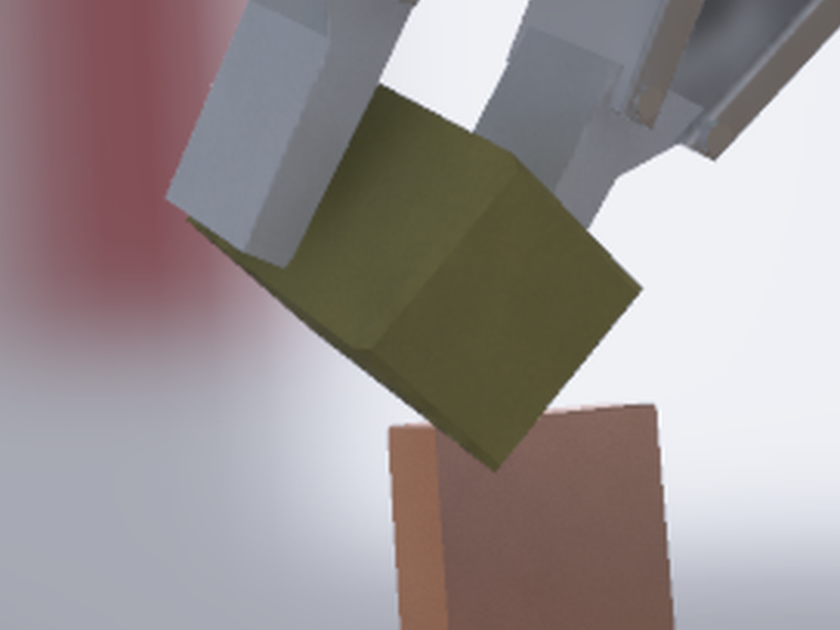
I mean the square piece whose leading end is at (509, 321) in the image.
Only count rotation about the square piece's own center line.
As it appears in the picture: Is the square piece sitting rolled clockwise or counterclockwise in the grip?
Clockwise
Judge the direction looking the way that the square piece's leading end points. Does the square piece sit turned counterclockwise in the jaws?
Yes
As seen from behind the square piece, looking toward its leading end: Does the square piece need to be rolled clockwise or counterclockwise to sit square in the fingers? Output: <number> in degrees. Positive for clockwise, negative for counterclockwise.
+16
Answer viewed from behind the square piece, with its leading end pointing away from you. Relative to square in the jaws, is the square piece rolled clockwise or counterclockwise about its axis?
Counterclockwise
